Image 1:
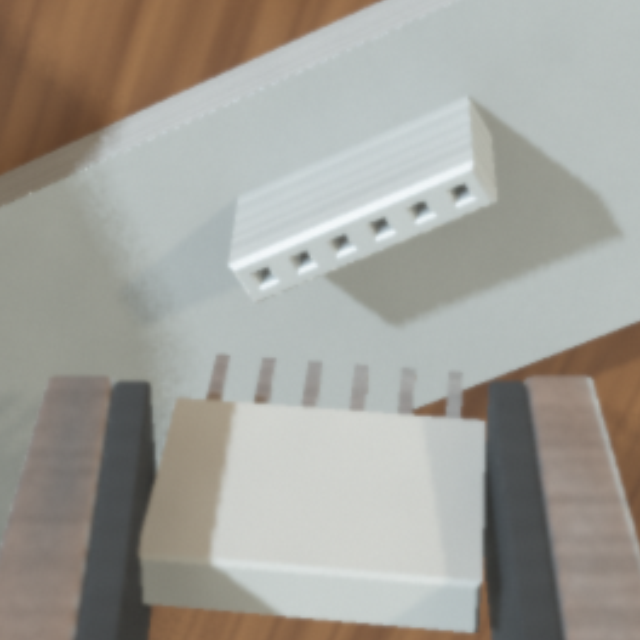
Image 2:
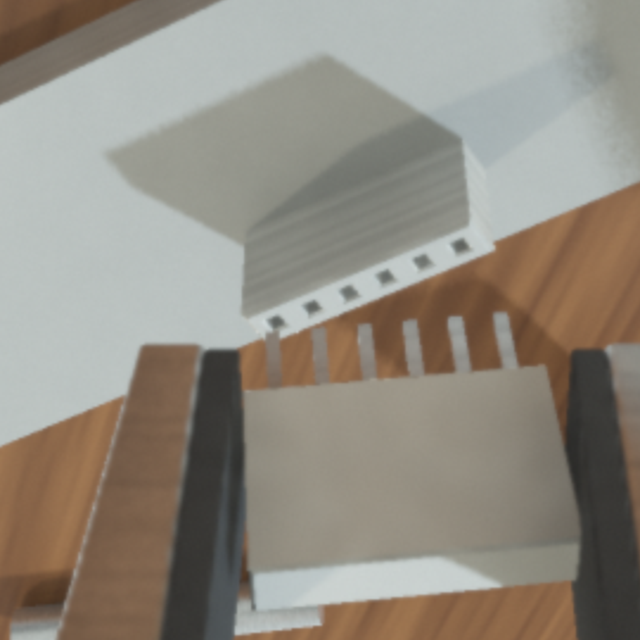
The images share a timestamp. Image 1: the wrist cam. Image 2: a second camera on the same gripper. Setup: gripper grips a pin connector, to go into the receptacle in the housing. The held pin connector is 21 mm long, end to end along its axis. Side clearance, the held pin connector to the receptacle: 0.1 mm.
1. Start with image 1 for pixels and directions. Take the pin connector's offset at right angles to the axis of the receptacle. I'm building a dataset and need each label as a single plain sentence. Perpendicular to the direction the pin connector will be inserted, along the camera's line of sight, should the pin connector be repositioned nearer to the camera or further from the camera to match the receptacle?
It should be repositioned nearer to the camera.

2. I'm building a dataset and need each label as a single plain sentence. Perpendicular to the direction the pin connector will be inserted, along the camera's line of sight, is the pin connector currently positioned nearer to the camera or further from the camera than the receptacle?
It is positioned further from the camera.

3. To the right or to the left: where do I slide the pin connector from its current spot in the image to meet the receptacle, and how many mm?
To the right, 1 mm

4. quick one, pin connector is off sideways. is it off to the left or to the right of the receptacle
to the left

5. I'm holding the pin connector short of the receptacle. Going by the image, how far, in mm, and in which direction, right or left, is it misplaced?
1 mm, left

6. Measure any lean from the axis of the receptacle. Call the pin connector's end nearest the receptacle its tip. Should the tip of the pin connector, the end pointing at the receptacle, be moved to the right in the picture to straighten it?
No

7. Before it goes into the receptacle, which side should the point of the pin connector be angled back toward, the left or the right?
It should be angled back toward the left.

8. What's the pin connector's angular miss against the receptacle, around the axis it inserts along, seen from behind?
28.7 degrees clockwise

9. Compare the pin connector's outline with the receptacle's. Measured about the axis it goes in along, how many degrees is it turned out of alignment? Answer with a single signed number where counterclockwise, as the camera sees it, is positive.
-28.7 degrees
